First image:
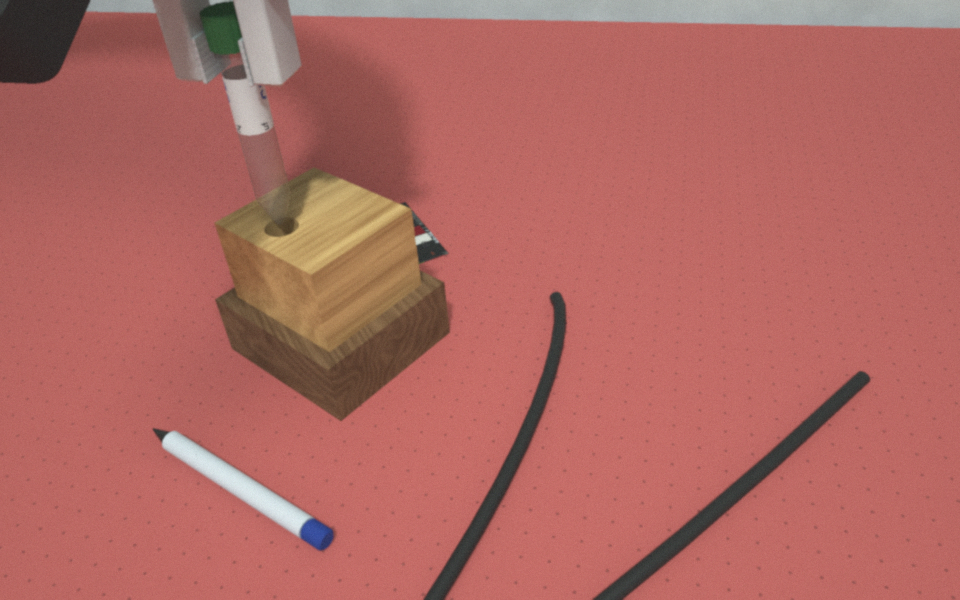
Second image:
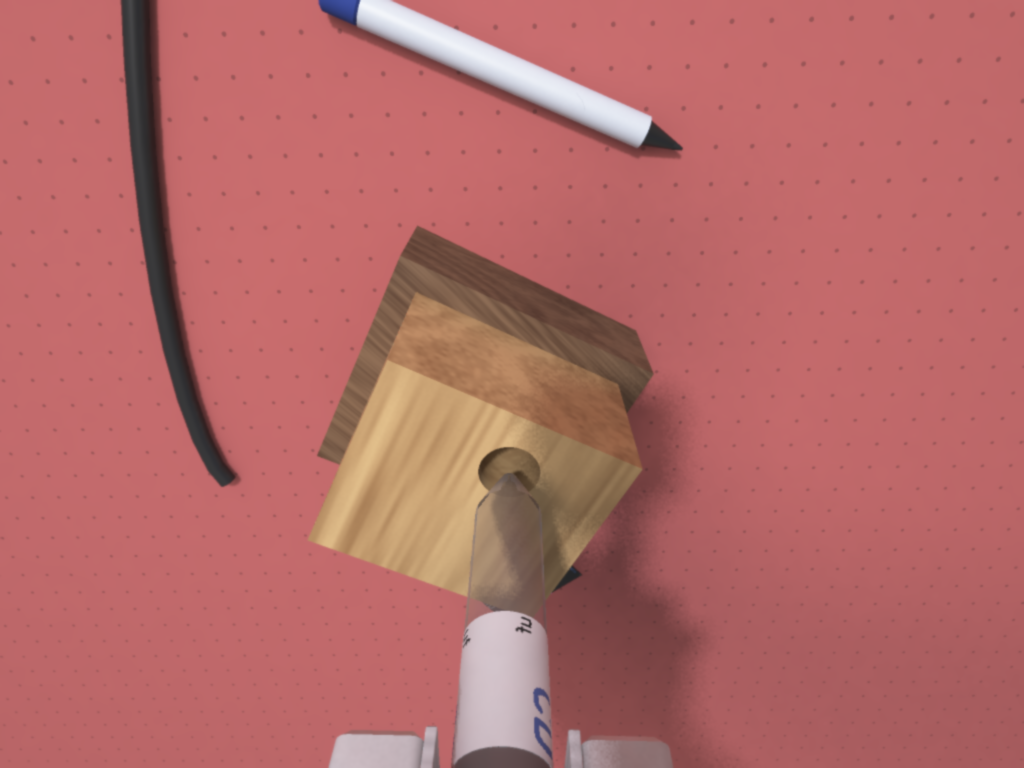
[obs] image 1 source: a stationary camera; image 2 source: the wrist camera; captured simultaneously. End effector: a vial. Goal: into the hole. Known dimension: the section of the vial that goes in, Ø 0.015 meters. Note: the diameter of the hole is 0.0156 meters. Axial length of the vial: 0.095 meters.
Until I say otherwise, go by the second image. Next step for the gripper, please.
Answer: It's lined up and straight, so guide it straight in.
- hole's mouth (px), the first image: (281,227)
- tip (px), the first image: (280,222)
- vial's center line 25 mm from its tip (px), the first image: (267,173)
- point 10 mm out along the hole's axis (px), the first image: (276,208)
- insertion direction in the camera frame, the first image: [0.06, 0.78, 0.63]
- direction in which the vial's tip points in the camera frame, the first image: [0.06, 0.77, 0.63]
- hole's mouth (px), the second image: (509,472)
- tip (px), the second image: (509,479)
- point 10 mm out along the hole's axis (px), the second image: (508,498)
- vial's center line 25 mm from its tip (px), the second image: (507,552)
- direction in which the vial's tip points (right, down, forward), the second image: [0.01, -0.48, 0.88]
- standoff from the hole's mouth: 0.28 cm
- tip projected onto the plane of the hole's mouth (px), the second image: (509,472)
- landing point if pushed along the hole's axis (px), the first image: (281,227)
